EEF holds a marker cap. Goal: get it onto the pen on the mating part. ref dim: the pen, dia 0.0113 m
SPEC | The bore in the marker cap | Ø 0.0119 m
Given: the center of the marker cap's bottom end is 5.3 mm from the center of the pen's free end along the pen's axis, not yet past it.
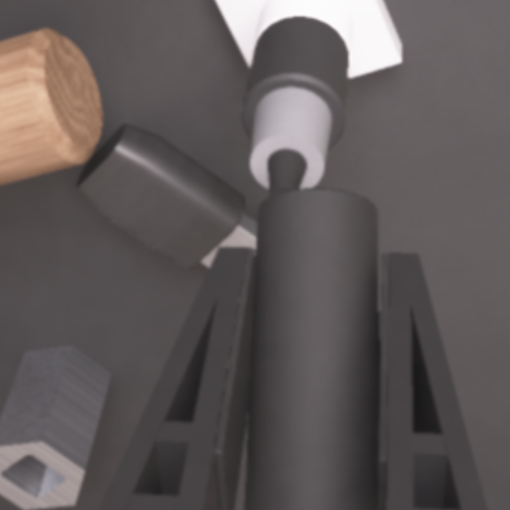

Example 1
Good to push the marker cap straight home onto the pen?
Not yet. Swing the marker cap's tail end 5° left and 29° towards the camera, pivoting on its leading end. Shift the marker cap 5 mm left and 3 mm away from the camera. Then push it straight on.
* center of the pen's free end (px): (282, 197)
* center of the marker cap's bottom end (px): (317, 209)
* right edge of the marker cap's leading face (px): (377, 212)
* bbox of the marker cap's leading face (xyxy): [257, 187, 377, 230]
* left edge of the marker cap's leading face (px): (257, 207)
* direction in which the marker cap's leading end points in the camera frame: [0.02, -0.88, 0.47]
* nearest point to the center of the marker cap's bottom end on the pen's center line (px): (279, 223)
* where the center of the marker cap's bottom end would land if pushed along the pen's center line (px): (320, 184)
